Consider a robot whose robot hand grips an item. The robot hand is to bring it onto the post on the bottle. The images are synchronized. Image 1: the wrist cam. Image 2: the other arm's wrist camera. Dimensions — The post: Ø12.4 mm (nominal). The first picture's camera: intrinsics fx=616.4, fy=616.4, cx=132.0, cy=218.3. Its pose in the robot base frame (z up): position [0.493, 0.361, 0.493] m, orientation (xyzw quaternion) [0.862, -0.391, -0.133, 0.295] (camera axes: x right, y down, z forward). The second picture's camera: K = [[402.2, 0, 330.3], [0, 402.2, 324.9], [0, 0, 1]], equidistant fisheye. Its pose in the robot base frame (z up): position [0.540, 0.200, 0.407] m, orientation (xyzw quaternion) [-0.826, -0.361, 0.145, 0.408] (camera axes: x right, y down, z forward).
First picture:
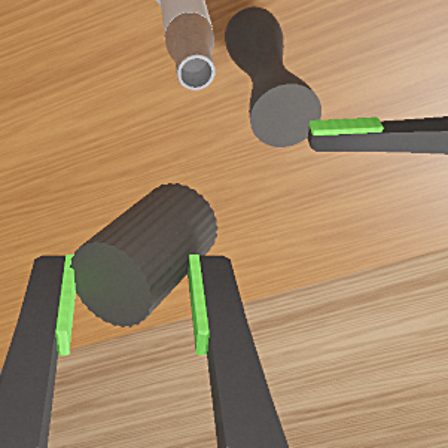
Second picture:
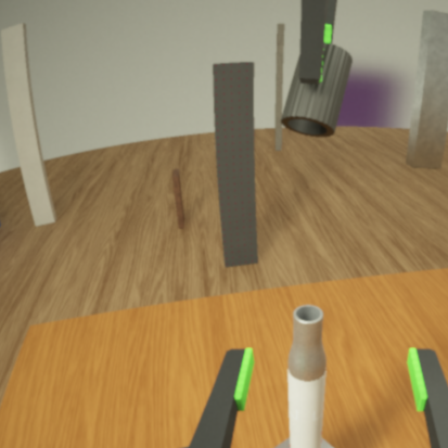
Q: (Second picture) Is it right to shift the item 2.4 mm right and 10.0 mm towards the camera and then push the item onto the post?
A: Not yet. Swing the item's rear end 10.9° left and 30.5° towards the camera, pivoting on its leading end. Then make that move, and slide it straight on.
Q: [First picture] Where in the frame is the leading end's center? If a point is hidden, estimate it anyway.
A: [180, 221]
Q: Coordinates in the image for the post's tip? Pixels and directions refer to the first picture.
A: [196, 73]
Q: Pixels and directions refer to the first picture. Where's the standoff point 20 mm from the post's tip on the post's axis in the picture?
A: [201, 101]
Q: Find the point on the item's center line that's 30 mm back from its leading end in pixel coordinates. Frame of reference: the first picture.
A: [110, 284]
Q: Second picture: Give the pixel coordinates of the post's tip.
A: [308, 313]
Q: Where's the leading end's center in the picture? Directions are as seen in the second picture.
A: [307, 127]
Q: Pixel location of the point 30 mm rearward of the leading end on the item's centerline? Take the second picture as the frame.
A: [326, 56]
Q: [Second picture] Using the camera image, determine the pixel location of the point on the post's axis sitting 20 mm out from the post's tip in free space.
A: [309, 271]
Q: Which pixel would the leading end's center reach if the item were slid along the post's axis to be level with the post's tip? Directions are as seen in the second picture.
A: [302, 299]
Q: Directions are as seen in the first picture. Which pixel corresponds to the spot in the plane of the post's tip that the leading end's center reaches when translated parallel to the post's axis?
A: [166, 83]
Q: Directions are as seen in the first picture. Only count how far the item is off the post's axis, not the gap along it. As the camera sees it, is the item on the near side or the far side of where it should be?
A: the far side
